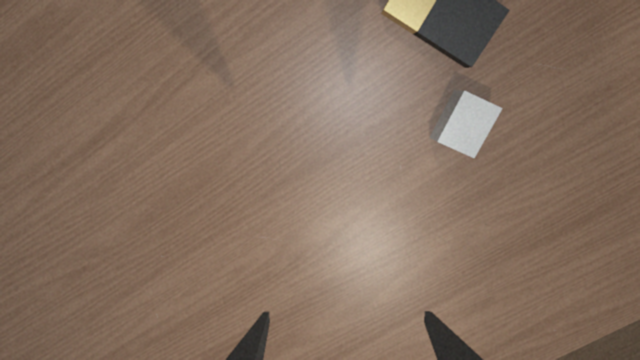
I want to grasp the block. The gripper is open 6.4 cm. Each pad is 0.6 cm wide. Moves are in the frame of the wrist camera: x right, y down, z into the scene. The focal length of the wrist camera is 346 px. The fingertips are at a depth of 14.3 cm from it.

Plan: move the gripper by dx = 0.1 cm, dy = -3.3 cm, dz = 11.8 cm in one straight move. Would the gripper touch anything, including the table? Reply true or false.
false

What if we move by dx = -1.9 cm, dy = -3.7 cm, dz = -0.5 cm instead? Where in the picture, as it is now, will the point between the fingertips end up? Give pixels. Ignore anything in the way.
(300, 229)

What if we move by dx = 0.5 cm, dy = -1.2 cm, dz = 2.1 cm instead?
(352, 273)

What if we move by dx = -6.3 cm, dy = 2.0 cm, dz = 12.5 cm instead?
(253, 278)
